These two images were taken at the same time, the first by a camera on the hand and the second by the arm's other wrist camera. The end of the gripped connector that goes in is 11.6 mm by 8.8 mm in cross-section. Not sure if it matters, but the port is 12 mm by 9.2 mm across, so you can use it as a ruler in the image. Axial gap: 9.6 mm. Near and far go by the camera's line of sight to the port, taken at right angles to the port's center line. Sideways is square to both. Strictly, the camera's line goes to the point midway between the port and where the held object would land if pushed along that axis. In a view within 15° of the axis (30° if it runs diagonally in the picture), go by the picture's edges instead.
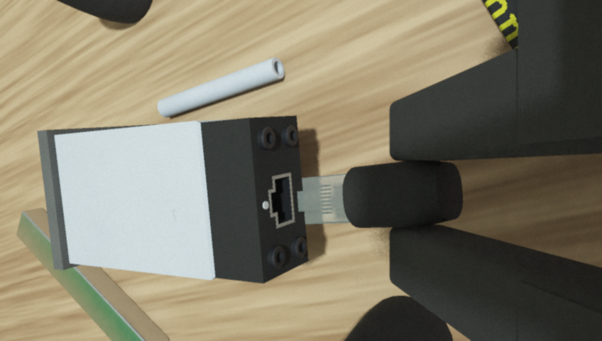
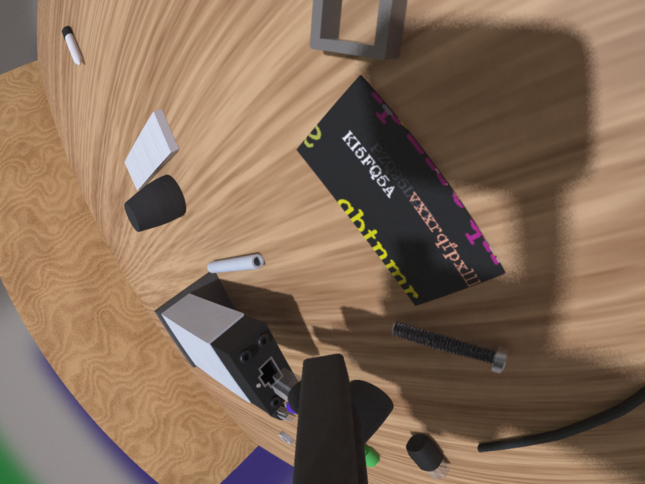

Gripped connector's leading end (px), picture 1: (311, 200)
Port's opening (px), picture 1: (283, 199)
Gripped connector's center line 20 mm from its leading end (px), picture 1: (377, 195)
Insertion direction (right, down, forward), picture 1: [-0.84, 0.02, 0.54]
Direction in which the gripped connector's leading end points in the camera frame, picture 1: [-0.76, 0.09, 0.65]
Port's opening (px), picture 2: (271, 372)
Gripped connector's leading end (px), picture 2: (282, 381)
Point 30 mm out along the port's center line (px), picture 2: (320, 395)
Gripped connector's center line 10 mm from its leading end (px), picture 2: (296, 390)
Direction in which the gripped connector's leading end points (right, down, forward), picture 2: [-0.63, 0.00, 0.77]
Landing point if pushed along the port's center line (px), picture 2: (268, 374)
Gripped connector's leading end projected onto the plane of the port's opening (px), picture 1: (280, 200)
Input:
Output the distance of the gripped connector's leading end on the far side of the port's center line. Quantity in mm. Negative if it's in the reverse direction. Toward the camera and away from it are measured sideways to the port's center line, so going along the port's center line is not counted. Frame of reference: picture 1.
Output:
-1
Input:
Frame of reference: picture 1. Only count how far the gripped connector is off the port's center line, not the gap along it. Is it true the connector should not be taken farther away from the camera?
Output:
No
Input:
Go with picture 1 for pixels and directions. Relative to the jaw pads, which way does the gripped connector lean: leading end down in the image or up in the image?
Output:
Down
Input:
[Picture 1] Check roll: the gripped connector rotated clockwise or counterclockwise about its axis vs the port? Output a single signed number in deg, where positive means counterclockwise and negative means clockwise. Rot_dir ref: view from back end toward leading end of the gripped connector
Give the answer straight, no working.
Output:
-6.5
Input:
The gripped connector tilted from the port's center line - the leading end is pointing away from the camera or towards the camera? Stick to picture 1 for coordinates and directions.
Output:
Away
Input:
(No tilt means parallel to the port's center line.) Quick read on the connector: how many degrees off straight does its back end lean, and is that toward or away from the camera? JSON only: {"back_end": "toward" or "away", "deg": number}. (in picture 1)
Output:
{"back_end": "toward", "deg": 8.2}
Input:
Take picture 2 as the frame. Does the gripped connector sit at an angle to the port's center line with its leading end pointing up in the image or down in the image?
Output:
Up
